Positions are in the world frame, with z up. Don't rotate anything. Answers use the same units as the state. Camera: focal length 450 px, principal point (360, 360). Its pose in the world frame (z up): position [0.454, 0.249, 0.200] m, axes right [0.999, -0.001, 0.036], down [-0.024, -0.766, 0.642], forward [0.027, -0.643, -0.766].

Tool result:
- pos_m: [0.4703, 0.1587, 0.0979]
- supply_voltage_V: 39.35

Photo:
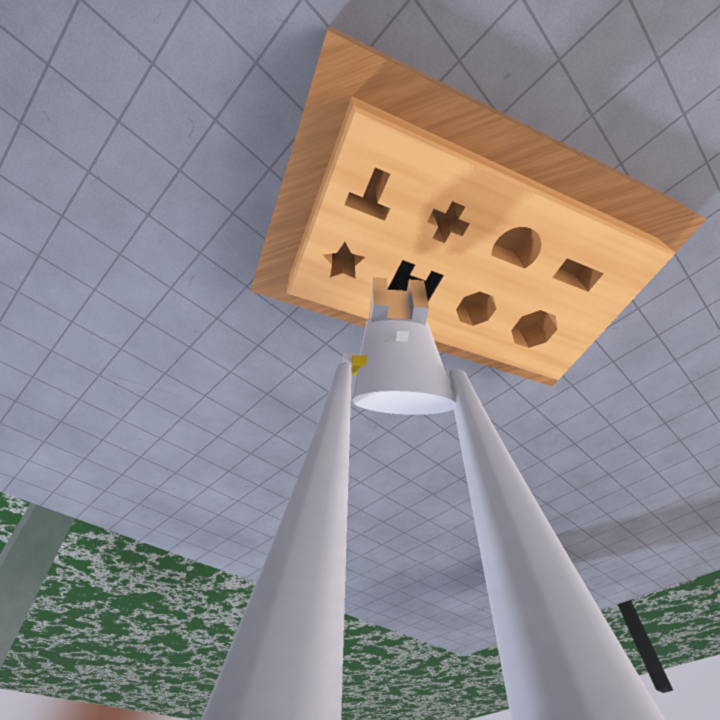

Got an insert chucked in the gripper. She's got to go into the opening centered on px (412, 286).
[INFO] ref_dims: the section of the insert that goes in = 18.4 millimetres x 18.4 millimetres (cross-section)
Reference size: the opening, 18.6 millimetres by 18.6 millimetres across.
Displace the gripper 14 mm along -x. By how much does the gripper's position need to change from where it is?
[-0.0140, 0.0000, 0.0000]
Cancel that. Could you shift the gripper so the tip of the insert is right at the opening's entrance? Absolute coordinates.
[0.4804, 0.1505, 0.0754]
